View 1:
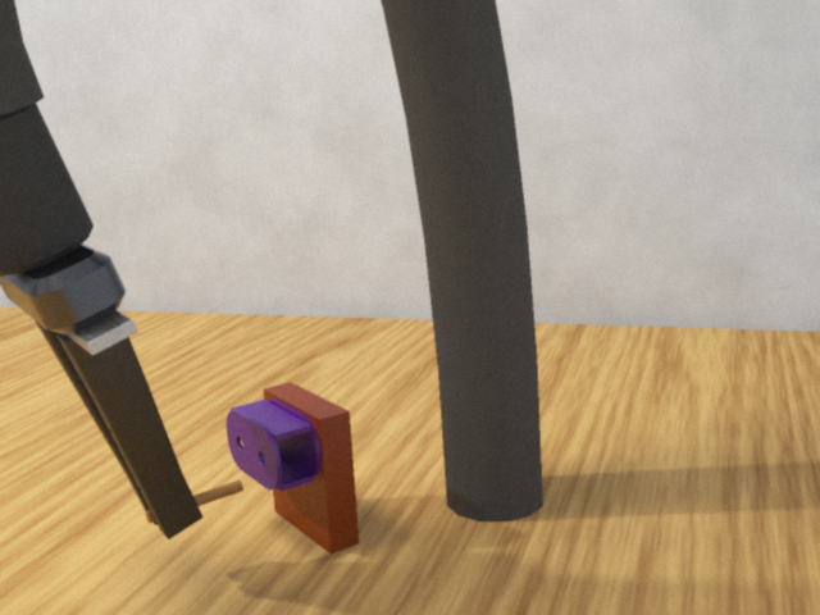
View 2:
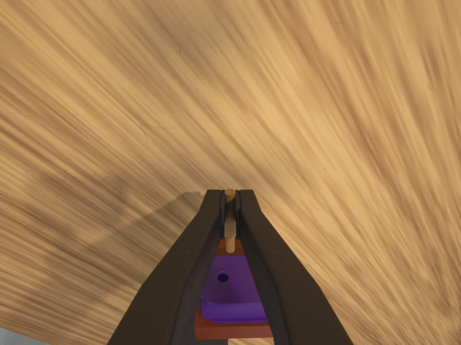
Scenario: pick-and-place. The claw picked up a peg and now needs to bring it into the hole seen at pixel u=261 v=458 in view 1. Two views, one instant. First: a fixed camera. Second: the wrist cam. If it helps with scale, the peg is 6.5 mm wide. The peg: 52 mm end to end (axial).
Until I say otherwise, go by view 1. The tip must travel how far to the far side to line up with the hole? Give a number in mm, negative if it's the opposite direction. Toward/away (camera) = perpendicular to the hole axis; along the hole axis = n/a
-10.7
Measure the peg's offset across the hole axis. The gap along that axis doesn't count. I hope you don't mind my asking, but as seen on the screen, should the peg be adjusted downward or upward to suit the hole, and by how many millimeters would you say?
Upward, 10.5 mm
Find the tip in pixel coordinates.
[240, 485]
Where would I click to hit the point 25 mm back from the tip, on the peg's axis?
[196, 500]
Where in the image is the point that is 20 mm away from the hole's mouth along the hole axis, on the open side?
[227, 468]
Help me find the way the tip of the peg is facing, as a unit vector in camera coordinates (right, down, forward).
[0.82, -0.21, 0.52]
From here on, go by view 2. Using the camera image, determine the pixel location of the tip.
[230, 249]
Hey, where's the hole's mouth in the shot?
[222, 276]
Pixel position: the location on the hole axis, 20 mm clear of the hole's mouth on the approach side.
[222, 258]
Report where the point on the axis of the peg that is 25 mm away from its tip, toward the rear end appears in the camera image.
[230, 223]
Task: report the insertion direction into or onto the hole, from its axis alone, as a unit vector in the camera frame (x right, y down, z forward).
[0.00, 0.82, 0.58]
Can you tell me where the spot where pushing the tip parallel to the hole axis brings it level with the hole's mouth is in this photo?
[230, 259]
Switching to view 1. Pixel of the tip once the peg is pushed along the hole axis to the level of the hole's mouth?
[259, 479]
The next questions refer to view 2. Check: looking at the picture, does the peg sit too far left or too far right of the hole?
Too far right
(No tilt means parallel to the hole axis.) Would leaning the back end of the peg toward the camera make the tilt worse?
No
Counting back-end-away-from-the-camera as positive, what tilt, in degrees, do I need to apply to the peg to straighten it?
-2.1 degrees
